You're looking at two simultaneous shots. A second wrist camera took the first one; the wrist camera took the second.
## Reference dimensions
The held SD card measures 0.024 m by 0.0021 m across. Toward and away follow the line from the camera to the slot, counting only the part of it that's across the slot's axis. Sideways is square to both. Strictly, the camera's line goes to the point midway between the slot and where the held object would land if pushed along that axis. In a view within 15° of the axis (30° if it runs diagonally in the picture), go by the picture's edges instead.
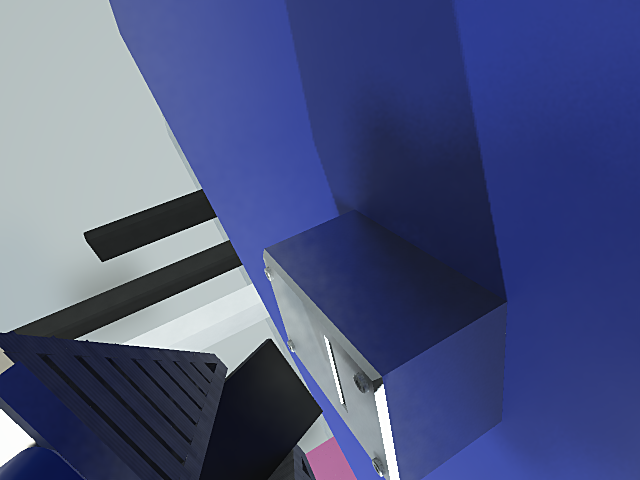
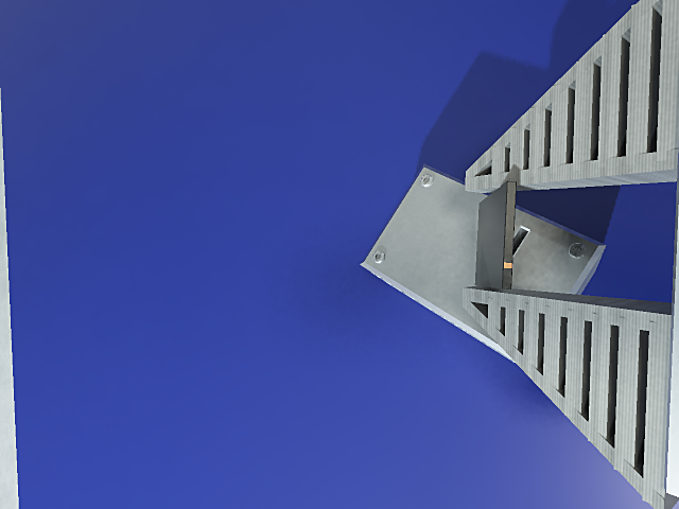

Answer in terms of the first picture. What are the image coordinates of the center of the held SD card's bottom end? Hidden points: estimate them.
(295, 375)
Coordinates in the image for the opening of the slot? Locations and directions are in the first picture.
(336, 376)
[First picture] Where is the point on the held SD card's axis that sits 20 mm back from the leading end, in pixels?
(238, 437)
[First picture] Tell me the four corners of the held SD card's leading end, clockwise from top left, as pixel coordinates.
(267, 338), (271, 338), (323, 411), (319, 410)
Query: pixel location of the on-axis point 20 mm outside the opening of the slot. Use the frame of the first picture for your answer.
(264, 417)
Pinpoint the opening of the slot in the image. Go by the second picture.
(503, 263)
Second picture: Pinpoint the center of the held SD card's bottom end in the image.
(480, 244)
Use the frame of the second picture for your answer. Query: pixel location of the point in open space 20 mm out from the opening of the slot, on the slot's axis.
(496, 244)
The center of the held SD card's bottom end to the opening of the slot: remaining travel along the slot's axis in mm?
8.3 mm
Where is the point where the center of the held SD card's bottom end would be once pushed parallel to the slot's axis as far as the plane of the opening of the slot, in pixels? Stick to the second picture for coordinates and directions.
(483, 252)
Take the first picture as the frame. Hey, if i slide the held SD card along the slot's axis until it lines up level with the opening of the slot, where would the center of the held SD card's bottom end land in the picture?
(323, 359)
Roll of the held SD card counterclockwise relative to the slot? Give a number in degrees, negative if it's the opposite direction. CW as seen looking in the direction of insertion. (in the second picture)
28
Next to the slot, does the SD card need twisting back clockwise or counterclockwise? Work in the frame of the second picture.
clockwise
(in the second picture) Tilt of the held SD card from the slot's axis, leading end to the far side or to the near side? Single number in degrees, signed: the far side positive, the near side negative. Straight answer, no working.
18
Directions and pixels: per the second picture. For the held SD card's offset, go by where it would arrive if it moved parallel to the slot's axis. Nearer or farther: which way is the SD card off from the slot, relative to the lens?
Farther
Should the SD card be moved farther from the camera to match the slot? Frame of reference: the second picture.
No
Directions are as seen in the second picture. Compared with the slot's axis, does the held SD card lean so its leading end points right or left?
left
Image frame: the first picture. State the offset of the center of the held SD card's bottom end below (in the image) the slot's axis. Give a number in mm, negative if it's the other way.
-5.1
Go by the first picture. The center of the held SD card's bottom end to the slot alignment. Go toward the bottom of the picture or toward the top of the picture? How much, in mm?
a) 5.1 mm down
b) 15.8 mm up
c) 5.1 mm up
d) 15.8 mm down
a
